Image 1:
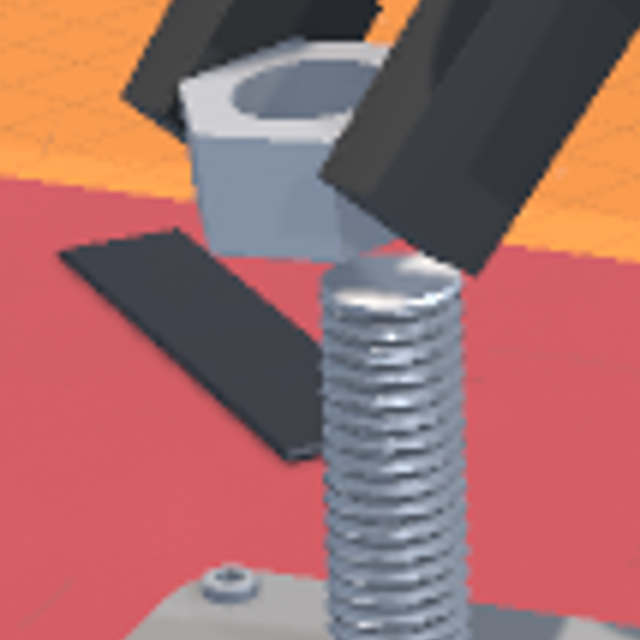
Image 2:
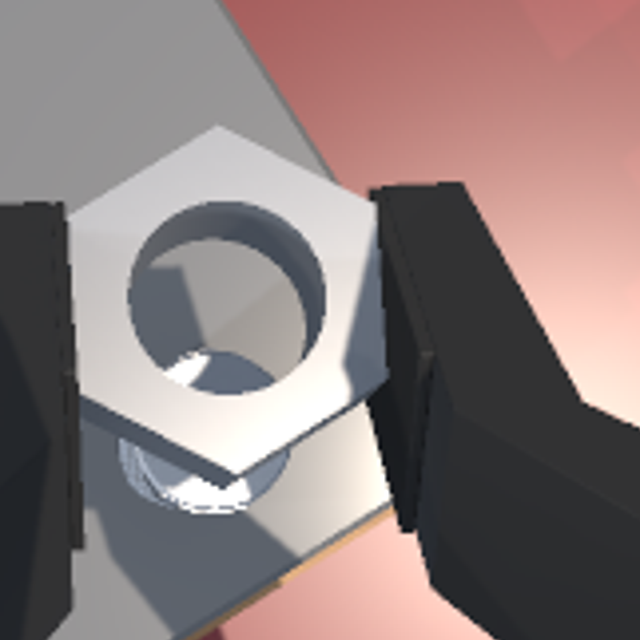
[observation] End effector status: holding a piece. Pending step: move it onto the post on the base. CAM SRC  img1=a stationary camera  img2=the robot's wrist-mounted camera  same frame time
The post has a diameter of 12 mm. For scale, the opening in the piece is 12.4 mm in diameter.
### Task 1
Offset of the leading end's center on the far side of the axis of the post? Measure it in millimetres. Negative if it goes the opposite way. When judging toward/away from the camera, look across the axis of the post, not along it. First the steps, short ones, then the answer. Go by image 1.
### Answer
Leading end at (323,209), post at (390,277)
Gap along the axis ≈ 7.5 mm
Pushed straight on, it lands at (326,298)
Its miss has a component of 19.9 px towards the camera
Scale that way ≈ 4.57 px/mm
Offset = 19.9 / 4.57 = 4.4 mm
Answer: -4.4
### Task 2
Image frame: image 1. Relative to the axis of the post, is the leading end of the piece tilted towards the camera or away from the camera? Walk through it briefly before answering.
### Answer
If it were straight, the piece would be seen about 70° from end-on
It's seen about 66° from end-on
Its rear end leans 70 - 66 = 4° towards the camera, so its leading end points away from the camera
Answer: away
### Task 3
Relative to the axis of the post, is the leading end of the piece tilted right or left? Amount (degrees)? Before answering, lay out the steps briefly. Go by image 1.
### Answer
Leading end at (323,209)
10 mm back along its center line: (309,91)
If it were straight, that would be at (320,88)
The difference has a component of 11.2 px left
At about 12.89 px/mm, that's 11.2 / 12.89 = 0.9 mm
Its rear end leans asin(0.9 / 10) = 5° that way, so its leading end points right
Answer: 5° right
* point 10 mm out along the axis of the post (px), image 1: (387,159)
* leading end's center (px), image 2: (214,328)
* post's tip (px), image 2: (213,430)
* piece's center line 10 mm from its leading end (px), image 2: (227,297)
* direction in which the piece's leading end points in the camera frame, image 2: [-0.04, 0.14, 0.99]
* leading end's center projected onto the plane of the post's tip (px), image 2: (205,337)
